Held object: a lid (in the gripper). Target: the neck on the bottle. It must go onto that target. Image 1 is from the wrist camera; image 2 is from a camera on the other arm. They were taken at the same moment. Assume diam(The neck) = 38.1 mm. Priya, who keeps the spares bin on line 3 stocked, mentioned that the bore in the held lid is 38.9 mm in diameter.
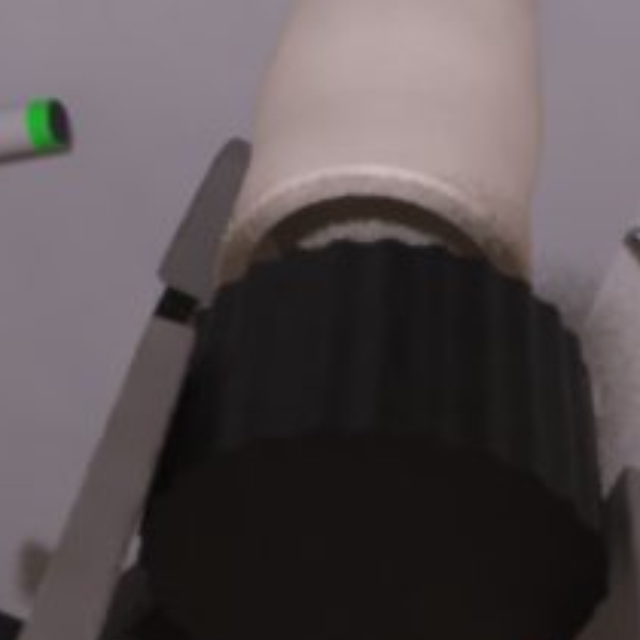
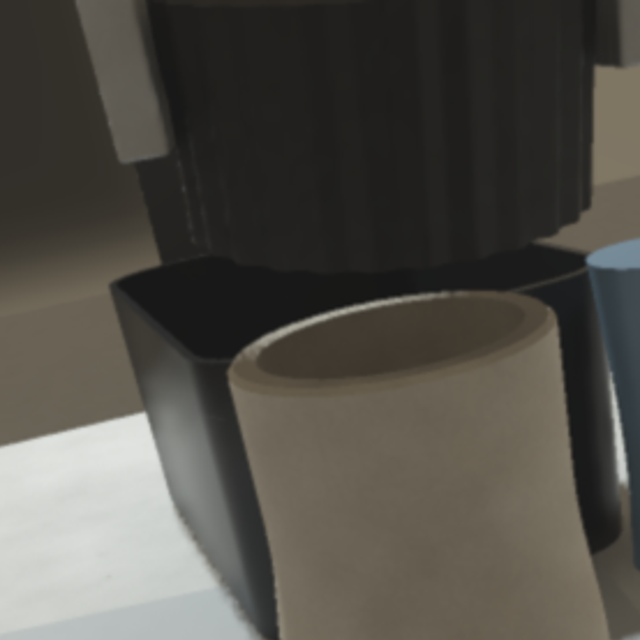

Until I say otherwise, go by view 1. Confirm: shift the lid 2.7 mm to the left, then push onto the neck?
No. Swing the lid's tail end 3 deg to the left and 8 deg toward the viewer, pivoting on its leading end. Then make that move, and push it straight on.
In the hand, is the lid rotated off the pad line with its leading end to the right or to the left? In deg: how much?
left, 4 deg
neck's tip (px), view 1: [371, 306]
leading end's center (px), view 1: [383, 386]
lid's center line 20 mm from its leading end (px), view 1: [372, 554]
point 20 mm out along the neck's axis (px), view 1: [352, 427]
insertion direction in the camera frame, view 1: [0.11, -0.46, 0.88]
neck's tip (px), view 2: [389, 334]
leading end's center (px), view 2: [389, 206]
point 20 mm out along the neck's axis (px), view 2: [356, 148]
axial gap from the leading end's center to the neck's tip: 13.5 mm
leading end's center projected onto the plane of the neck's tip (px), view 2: [410, 328]
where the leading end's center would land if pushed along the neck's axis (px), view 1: [393, 307]
